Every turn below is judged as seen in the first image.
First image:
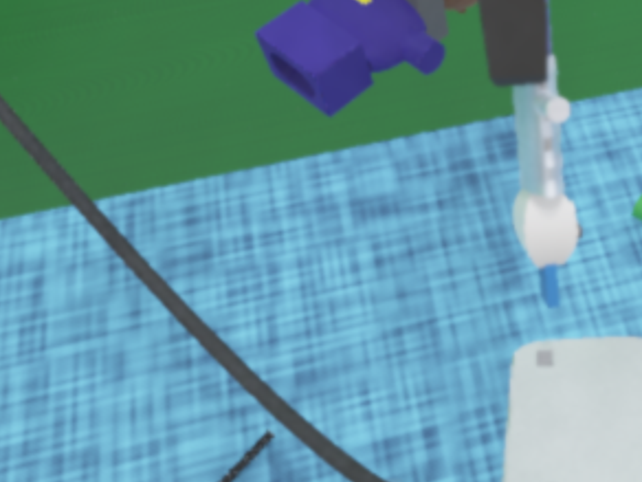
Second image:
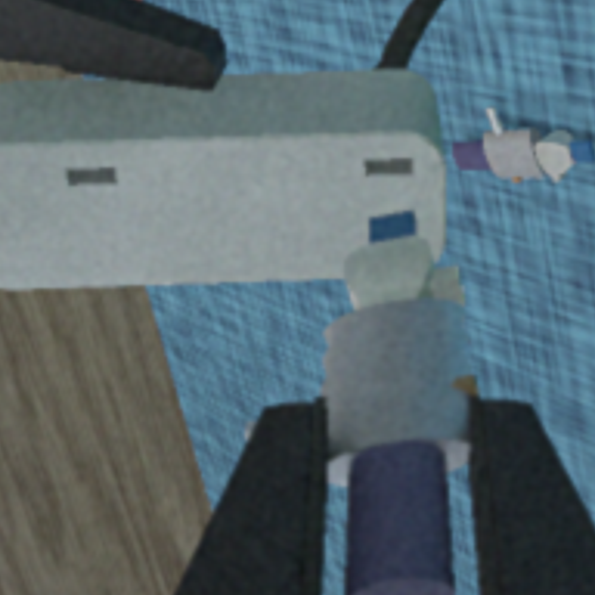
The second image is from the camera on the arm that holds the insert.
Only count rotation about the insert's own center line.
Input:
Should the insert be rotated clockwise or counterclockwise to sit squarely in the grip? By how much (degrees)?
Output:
clockwise, 11.7 degrees

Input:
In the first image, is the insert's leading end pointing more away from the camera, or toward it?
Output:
away

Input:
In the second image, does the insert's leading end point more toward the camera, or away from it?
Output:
away
